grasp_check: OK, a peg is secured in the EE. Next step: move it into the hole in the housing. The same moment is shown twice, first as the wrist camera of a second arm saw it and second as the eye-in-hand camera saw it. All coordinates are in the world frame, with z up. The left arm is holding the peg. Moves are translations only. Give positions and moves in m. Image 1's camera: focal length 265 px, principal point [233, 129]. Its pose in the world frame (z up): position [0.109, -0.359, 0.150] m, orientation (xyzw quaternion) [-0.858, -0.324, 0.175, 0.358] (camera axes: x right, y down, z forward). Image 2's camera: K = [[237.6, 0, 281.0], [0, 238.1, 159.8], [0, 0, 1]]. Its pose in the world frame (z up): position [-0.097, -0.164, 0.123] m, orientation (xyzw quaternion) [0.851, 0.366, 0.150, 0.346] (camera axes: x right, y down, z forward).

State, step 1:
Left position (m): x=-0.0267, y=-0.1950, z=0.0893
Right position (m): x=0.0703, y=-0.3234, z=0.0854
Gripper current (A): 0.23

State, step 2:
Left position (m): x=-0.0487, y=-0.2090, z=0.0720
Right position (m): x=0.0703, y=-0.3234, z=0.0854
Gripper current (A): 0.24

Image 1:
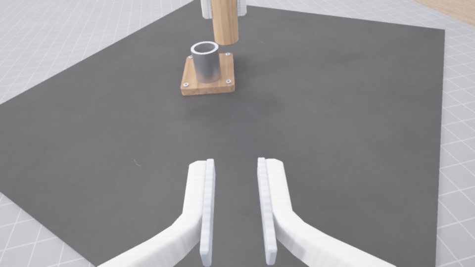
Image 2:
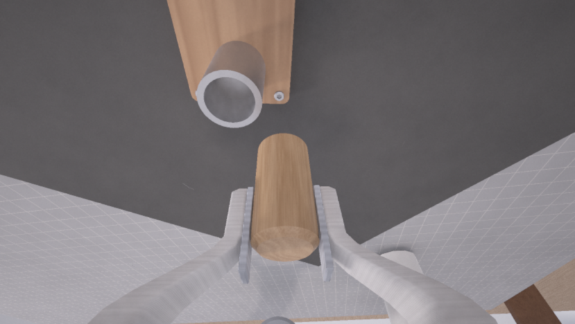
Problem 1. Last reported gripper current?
0.24 A

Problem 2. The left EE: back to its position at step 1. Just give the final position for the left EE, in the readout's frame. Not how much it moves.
x=-0.0267, y=-0.1950, z=0.0893
